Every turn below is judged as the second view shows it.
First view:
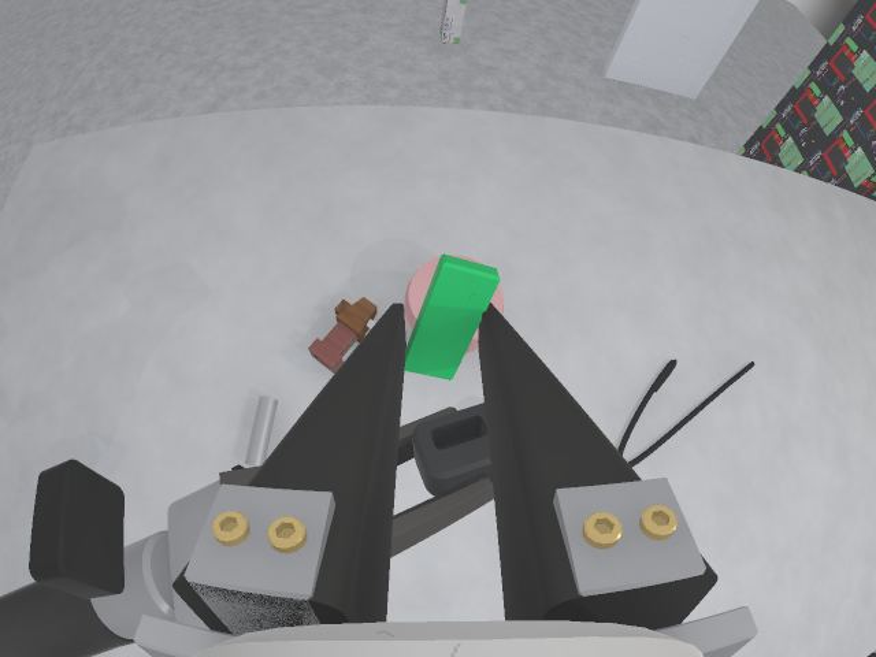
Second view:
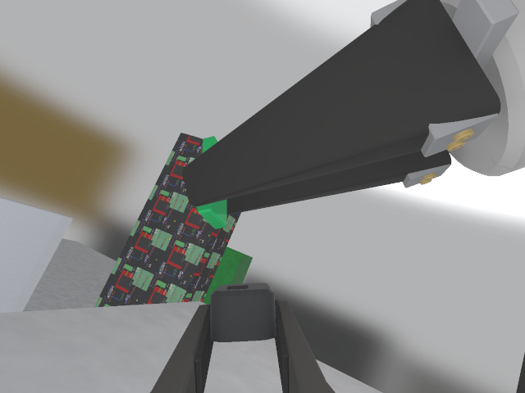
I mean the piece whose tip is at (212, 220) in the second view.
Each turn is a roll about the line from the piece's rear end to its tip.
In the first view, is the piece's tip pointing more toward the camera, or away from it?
away

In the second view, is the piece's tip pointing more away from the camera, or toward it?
toward
